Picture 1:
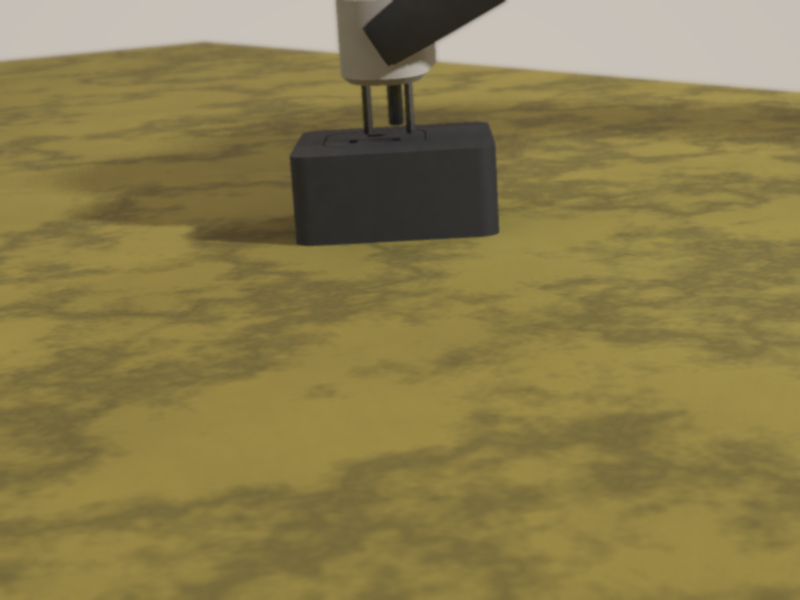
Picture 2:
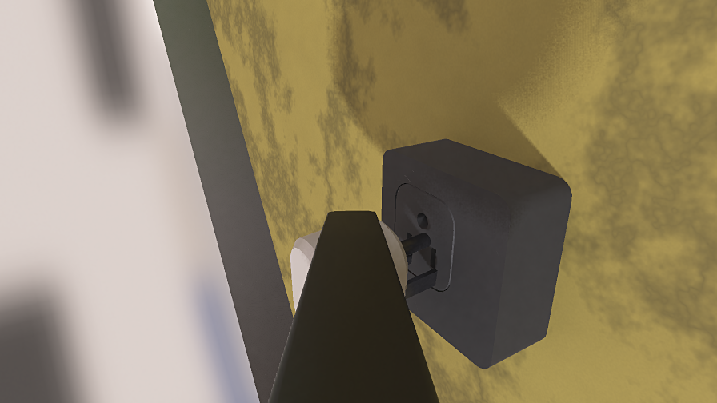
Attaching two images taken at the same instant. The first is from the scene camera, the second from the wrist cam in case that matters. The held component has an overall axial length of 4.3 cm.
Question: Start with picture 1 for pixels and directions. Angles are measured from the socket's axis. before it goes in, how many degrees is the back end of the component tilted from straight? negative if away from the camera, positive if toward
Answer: +4.3°

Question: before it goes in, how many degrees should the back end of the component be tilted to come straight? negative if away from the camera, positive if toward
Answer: -4.3°

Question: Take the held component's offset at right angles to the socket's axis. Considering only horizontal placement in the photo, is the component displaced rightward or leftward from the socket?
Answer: It's displaced rightward.

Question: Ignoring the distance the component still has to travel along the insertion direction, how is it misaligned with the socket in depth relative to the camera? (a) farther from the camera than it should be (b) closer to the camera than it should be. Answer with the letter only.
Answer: b
